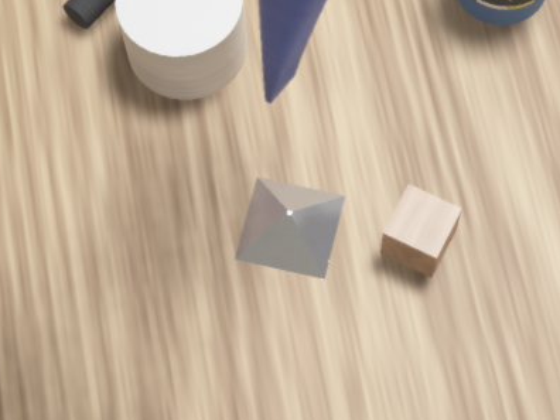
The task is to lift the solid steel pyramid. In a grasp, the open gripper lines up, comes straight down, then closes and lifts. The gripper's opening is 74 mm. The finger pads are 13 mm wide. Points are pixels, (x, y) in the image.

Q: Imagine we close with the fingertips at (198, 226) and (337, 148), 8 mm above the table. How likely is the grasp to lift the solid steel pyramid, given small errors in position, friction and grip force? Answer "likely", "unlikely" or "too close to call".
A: unlikely
